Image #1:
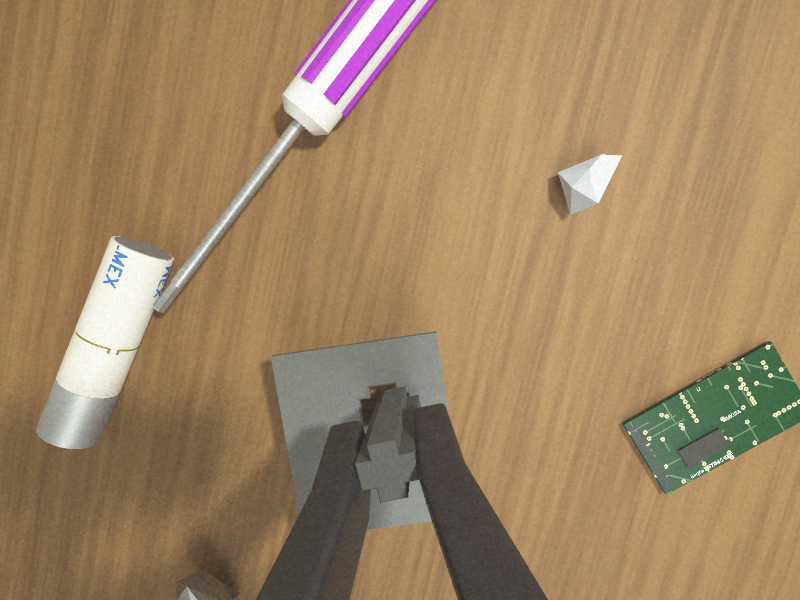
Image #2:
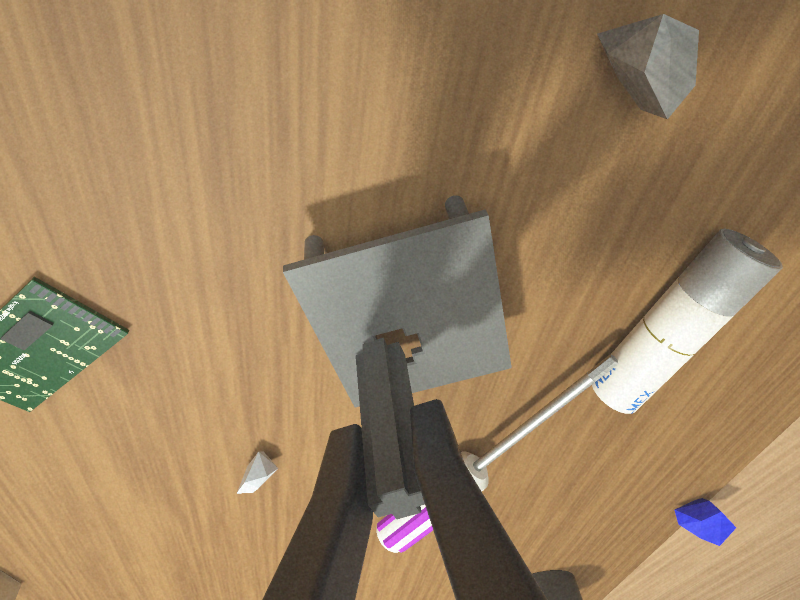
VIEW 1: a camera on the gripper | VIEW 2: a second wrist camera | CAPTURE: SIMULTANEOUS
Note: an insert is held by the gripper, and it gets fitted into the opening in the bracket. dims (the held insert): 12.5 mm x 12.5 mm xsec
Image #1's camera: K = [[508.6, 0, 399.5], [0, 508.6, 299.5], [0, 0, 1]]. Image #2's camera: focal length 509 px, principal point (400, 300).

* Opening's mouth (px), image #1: (385, 409)
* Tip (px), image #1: (399, 408)
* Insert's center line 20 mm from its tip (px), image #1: (395, 432)
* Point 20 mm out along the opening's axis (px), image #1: (378, 434)
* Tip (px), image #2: (380, 354)
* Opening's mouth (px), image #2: (395, 350)
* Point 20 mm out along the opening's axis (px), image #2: (404, 409)
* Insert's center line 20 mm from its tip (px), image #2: (388, 414)
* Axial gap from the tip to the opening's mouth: 0.2 mm
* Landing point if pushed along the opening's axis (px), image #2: (380, 353)
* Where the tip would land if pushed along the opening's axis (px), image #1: (399, 408)
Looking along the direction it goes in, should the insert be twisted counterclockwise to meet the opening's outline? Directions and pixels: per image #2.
No.
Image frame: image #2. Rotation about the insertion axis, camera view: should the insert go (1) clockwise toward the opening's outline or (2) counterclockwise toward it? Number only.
1
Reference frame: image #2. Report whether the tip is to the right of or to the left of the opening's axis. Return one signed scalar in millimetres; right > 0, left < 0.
-4.2
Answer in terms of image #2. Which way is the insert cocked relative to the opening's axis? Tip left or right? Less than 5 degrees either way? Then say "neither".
neither
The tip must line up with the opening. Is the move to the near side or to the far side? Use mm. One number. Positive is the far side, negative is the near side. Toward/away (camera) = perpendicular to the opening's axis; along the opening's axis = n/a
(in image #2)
-0.6
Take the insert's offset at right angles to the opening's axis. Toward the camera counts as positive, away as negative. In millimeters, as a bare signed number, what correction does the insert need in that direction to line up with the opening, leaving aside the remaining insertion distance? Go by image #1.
-1.4
